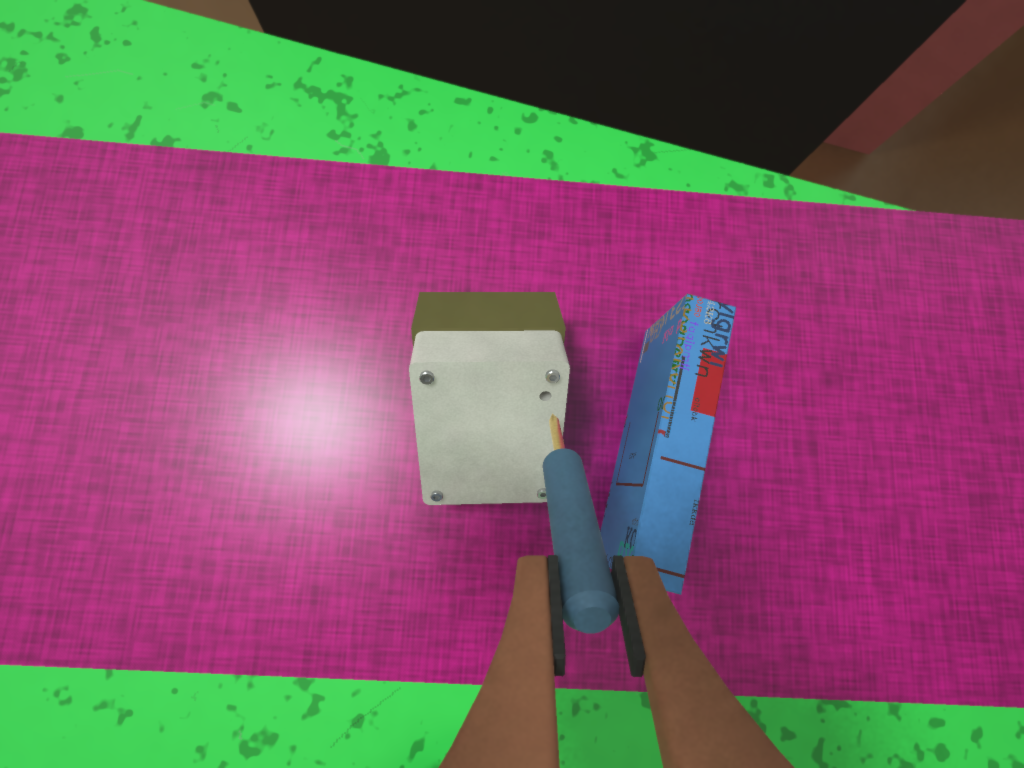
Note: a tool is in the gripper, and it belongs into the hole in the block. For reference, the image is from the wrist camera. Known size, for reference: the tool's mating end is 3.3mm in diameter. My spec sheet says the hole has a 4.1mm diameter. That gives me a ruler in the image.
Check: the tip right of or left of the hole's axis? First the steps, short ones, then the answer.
Tip at (552, 414), hole at (545, 396)
Gap along the axis ≈ 7.3 mm
Pushed straight in, it lands at (550, 400)
Its miss has a component of 3.7 px right
Scale that way ≈ 2.97 px/mm
Offset = 3.7 / 2.97 = 1.2 mm
=> Right
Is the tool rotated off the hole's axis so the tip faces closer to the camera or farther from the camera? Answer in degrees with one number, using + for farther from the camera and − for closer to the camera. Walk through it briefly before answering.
If it were straight, the tool would be seen about 39° from end-on
It's seen about 29° from end-on
Its tail end leans 39 - 29 = 10° closer to the camera, so its tip points farther from the camera
=> 10
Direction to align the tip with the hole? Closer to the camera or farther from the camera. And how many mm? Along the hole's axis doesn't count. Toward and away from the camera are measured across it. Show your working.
Tip at (552, 414), hole at (545, 396)
Gap along the axis ≈ 7.3 mm
Pushed straight in, it lands at (550, 400)
Its miss has a component of 5.6 px farther from the camera
Scale that way ≈ 2.38 px/mm
Offset = 5.6 / 2.38 = 2.4 mm
=> 2.4 mm closer
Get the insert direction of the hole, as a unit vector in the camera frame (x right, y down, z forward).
[-0.05, -0.56, 0.82]
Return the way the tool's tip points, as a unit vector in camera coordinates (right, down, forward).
[-0.02, -0.42, 0.91]
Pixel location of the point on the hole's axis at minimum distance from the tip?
(547, 409)
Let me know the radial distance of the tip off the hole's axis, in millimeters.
2.7
